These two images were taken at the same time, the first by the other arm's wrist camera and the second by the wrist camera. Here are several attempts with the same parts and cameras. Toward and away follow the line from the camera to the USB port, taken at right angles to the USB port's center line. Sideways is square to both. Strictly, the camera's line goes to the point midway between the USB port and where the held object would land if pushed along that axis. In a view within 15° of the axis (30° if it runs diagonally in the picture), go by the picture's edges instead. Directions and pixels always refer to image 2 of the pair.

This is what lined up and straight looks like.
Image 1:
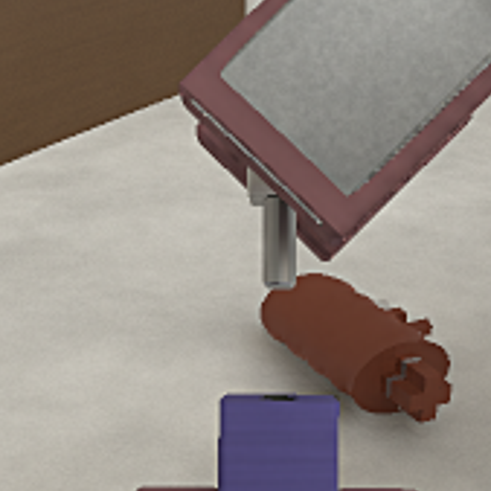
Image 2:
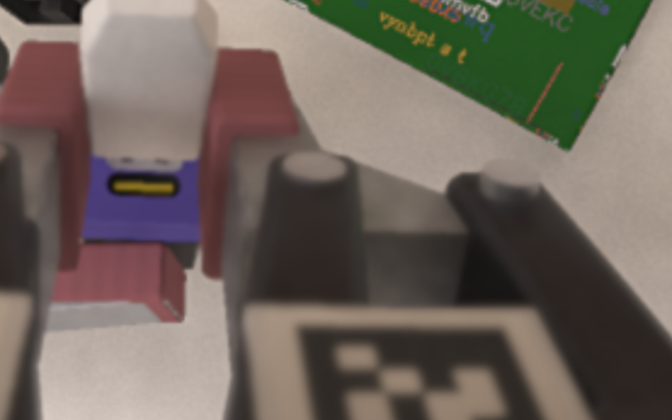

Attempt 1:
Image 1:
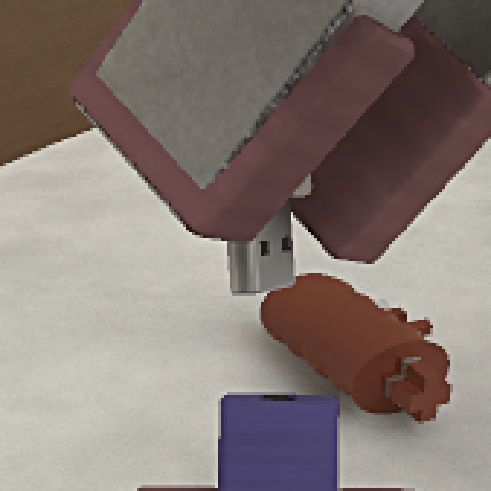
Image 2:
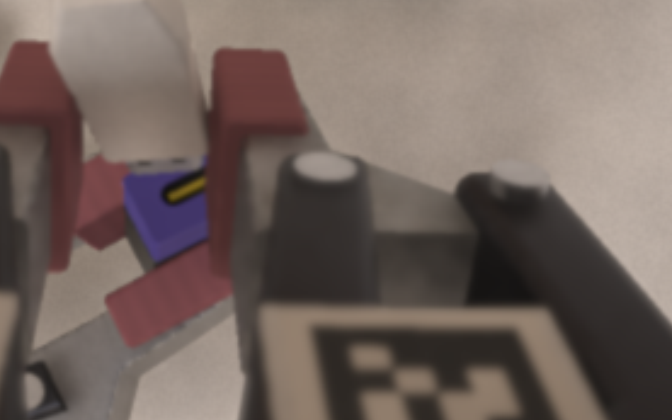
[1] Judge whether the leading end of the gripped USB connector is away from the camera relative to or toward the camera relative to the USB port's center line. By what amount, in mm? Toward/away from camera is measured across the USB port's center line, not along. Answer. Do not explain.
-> toward, 0.9 mm
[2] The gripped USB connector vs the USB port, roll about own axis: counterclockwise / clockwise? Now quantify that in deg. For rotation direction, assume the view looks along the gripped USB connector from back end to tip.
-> clockwise, 26°

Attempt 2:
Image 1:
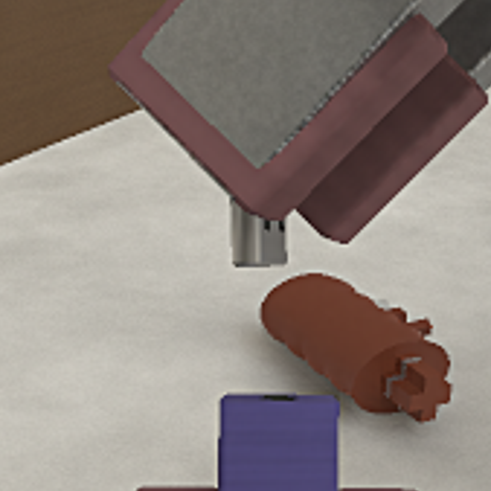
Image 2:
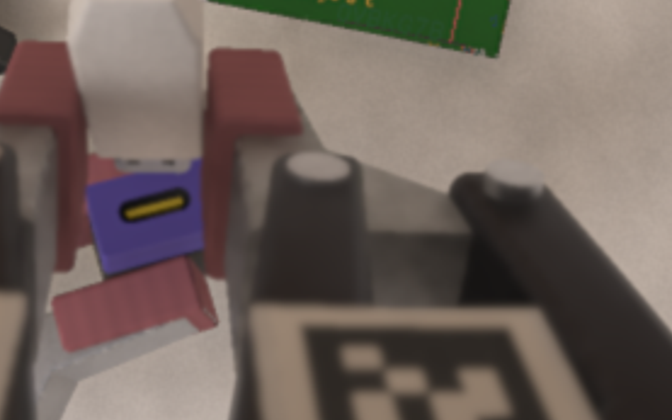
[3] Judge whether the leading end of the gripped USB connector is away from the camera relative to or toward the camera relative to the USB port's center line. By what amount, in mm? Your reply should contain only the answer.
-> away, 1.4 mm
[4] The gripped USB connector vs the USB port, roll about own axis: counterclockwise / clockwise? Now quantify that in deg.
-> clockwise, 18°

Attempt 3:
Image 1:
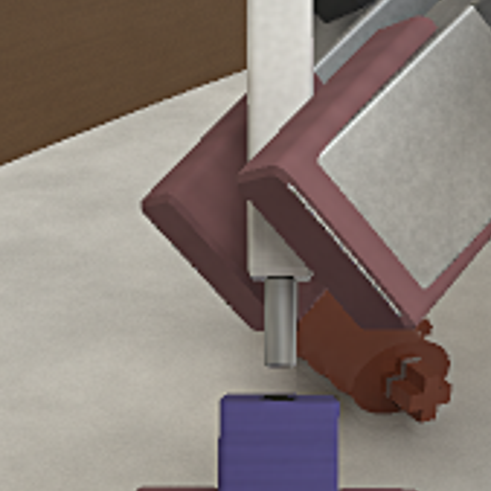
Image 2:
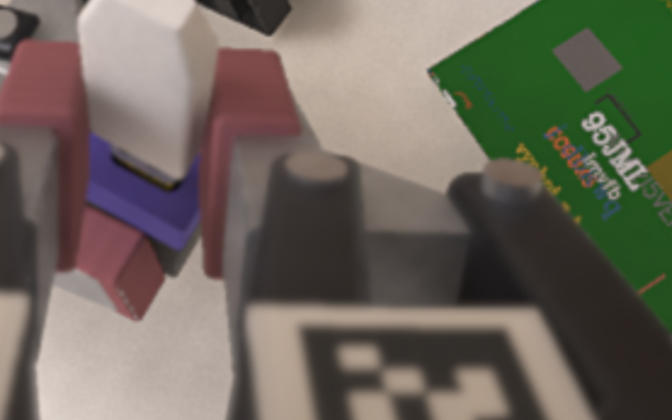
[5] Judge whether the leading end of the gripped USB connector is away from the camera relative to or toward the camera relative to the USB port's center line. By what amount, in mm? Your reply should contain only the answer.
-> 0.0 mm
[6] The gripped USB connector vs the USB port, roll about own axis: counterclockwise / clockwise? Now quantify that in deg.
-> 0°

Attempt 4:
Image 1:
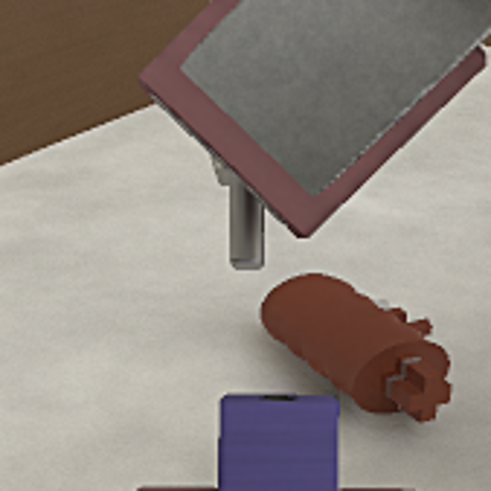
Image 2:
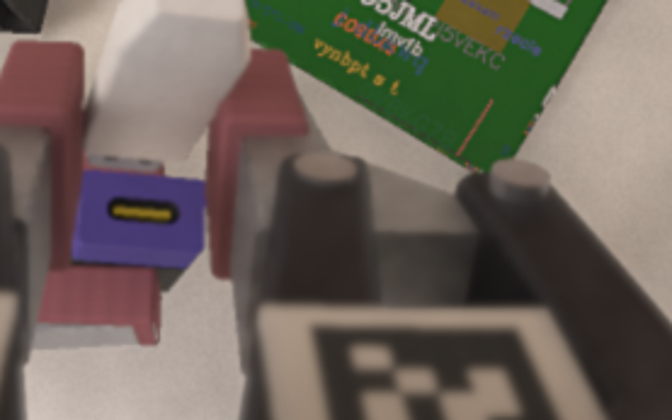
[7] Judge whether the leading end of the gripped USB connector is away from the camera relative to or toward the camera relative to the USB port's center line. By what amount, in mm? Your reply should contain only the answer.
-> away, 0.9 mm
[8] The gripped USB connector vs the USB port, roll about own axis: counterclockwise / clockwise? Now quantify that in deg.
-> 0°

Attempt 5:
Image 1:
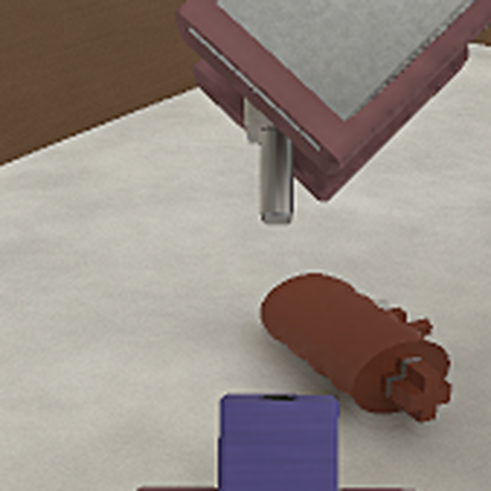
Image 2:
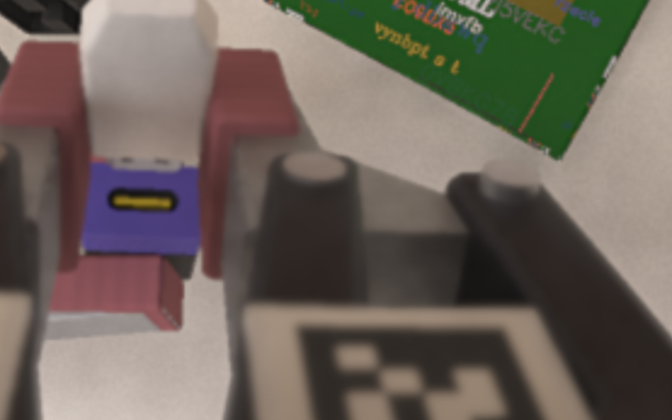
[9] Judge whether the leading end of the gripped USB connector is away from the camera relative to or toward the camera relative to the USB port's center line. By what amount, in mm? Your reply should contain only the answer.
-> away, 0.2 mm
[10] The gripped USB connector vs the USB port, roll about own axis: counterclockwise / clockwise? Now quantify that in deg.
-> 0°
